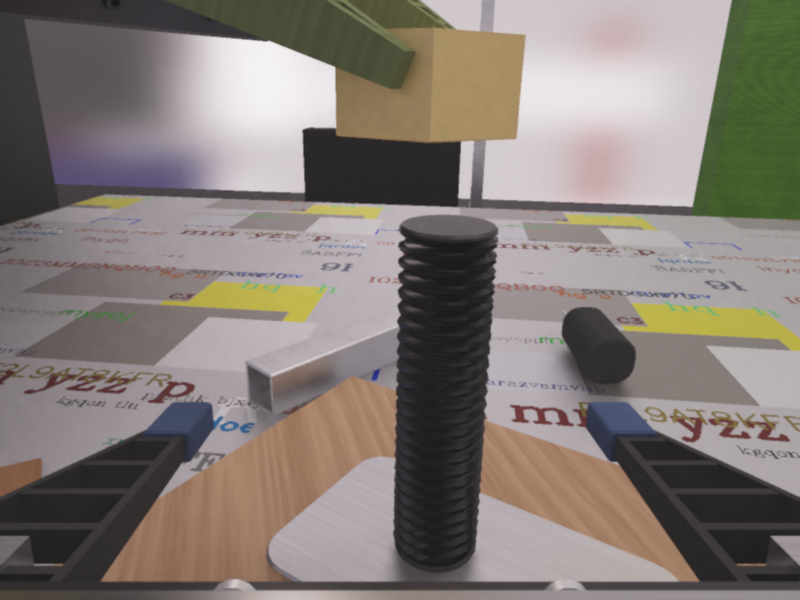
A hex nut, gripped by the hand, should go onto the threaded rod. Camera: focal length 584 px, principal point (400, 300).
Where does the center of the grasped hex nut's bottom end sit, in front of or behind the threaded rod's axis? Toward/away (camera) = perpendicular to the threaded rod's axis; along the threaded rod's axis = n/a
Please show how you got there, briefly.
Leading end at (423, 133), threaded rod at (448, 224)
Gap along the axis ≈ 19.8 mm
Pushed straight on, it lands at (421, 218)
Its miss has a component of 5.4 px away from the viewer
Scale that way ≈ 0.92 px/mm
Offset = 5.4 / 0.92 = 5.9 mm
Answer: behind

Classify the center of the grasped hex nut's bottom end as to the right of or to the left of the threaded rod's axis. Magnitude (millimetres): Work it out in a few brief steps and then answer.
Leading end at (423, 133), threaded rod at (448, 224)
Gap along the axis ≈ 19.8 mm
Pushed straight on, it lands at (421, 218)
Its miss has a component of 27.5 px to the left
Scale that way ≈ 4.23 px/mm
Offset = 27.5 / 4.23 = 6.5 mm
Answer: left, 6.5 mm

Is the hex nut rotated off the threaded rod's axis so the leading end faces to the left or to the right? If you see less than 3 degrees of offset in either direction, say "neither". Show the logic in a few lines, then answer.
Leading end at (423, 133)
20 mm back along its center line: (427, 38)
If it were straight, that would be at (426, 38)
The difference has a component of 0.4 px to the right
At about 4.58 px/mm, that's 0.4 / 4.58 = 0.1 mm
Its back end leans asin(0.1 / 20) = 0° that way
Answer: neither
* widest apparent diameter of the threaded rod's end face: 94 px
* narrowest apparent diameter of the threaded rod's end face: 21 px
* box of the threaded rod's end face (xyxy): [402, 214, 496, 235]
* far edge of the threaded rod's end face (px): (448, 214)
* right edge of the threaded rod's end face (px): (495, 225)
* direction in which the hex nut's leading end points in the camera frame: [-0.02, 0.94, 0.35]
